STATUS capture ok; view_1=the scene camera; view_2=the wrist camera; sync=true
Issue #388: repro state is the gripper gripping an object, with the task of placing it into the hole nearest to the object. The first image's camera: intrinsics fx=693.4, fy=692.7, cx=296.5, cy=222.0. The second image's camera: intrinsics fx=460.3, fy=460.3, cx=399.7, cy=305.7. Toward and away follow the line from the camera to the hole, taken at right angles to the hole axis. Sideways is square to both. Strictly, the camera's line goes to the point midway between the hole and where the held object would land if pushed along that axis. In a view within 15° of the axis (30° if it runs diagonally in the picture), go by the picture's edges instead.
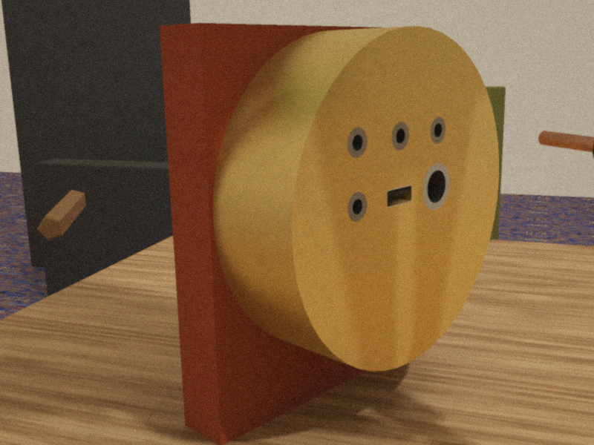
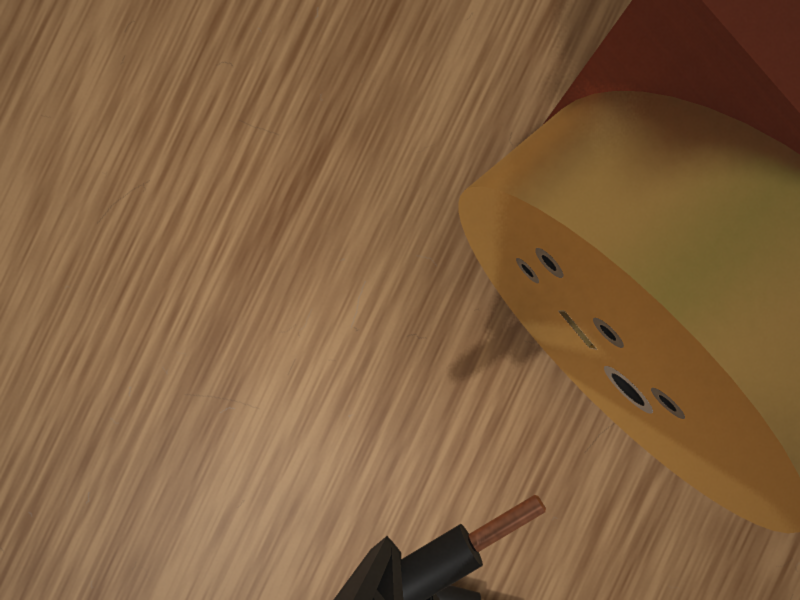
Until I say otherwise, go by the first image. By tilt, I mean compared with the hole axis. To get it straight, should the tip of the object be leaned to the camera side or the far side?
Lean it 7° to the camera side.

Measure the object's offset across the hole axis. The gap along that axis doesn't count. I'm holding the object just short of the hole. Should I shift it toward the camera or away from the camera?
I should shift it away from the camera.

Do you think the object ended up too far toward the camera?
Yes

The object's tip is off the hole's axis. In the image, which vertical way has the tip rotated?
Up

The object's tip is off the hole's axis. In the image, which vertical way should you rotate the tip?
Down
